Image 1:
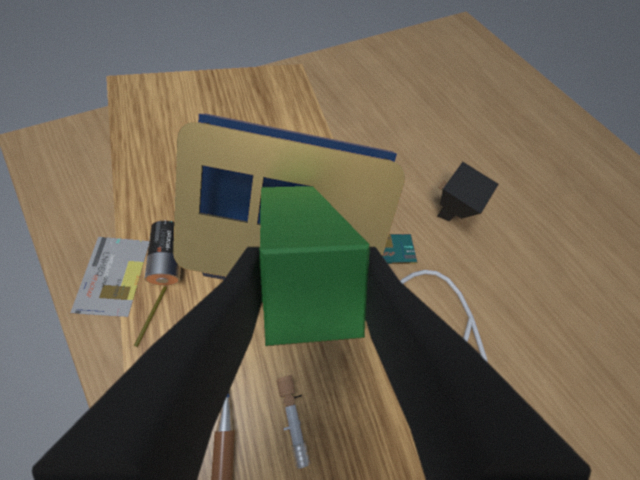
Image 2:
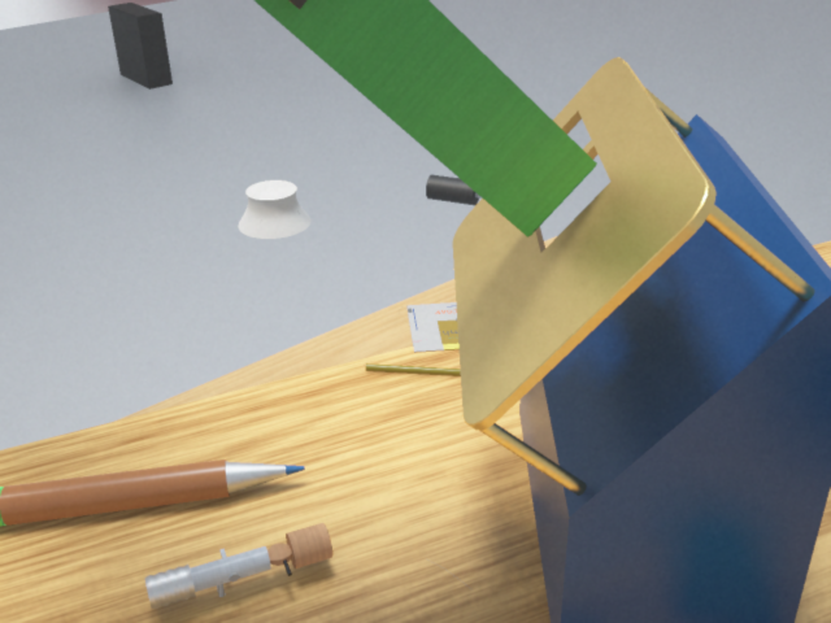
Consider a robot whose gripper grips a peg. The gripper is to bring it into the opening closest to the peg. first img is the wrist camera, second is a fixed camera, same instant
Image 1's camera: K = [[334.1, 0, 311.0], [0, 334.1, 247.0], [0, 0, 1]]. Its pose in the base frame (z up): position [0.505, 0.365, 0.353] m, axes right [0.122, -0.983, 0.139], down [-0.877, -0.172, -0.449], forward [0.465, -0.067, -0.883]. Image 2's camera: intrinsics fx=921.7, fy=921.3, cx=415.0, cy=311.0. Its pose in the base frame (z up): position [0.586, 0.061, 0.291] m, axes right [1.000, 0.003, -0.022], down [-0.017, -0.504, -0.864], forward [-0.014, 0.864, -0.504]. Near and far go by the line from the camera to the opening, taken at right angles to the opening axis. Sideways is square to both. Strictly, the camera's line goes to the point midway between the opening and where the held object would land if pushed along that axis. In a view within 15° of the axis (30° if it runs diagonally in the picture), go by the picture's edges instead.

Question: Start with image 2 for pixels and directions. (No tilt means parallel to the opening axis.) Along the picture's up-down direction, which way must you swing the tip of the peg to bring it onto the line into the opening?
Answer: Upward
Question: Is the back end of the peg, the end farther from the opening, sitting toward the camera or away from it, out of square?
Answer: Toward the camera
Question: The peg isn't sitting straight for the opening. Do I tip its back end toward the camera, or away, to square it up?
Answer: Away
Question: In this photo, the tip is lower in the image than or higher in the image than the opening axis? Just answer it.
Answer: Lower
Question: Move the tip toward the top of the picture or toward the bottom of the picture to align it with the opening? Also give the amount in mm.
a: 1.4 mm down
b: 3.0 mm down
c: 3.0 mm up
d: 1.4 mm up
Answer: d
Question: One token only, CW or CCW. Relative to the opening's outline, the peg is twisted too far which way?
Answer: CCW
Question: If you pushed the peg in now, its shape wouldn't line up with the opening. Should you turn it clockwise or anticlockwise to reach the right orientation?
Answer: Turn it clockwise.
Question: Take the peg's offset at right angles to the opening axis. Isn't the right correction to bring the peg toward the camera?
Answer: No
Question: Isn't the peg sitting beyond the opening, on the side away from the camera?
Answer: No
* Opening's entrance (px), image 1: (284, 206)
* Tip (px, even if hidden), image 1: (288, 212)
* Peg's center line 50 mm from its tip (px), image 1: (294, 232)
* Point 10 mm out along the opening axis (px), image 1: (283, 210)
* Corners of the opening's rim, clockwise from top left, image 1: (263, 176), (313, 186), (304, 233), (256, 224)
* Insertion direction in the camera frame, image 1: [0.01, -0.39, 0.92]
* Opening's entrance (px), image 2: (568, 198)
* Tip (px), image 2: (547, 186)
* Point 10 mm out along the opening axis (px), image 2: (548, 182)
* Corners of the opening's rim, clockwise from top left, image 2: (594, 145), (610, 181), (540, 253), (531, 212)
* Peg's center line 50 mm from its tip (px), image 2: (450, 97)
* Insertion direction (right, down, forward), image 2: [0.78, 0.54, 0.31]
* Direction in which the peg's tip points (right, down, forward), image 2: [0.71, 0.53, 0.45]
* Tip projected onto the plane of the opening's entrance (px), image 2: (568, 203)
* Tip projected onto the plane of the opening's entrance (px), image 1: (289, 207)
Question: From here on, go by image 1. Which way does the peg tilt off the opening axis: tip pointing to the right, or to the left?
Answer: Left
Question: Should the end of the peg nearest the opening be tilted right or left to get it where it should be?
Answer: right
